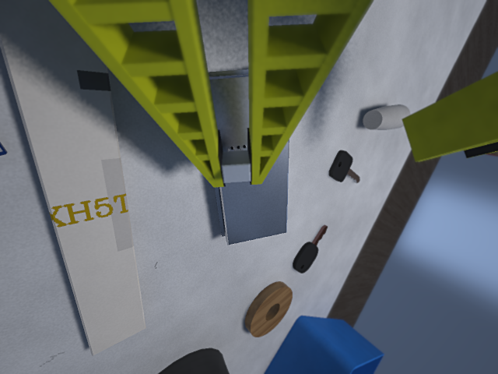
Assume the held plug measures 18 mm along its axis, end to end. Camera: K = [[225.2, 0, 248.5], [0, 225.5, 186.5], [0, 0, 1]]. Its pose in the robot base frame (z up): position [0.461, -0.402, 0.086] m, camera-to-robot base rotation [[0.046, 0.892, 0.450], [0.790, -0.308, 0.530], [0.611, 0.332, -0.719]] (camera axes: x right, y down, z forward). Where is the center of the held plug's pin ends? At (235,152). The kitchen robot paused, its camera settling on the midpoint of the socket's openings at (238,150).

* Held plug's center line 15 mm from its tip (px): (236,170)
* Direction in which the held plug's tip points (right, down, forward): [-0.06, -0.50, 0.86]
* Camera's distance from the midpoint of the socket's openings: 9.2 cm
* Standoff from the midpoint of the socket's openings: 0.5 cm
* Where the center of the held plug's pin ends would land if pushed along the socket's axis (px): (233,148)

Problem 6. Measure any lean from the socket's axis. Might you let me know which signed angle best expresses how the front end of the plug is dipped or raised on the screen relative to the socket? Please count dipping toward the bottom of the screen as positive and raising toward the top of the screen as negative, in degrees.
-4°

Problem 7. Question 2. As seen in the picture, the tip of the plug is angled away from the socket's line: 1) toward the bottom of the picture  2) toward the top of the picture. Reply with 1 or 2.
2

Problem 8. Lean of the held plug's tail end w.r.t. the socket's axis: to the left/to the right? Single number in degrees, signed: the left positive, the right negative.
10

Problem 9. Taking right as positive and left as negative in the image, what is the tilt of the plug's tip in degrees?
10°

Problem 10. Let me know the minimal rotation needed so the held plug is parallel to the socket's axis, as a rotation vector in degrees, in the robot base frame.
[-11, -3, -1]

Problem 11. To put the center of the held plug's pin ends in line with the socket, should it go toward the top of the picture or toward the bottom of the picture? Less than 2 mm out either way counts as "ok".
ok

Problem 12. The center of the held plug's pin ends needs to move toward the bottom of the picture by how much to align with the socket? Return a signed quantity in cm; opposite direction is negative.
0.1

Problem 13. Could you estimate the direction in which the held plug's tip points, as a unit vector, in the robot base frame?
[-0.06, 0.56, -0.83]

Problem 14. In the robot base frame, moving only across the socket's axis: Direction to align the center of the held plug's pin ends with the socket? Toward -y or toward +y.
+y
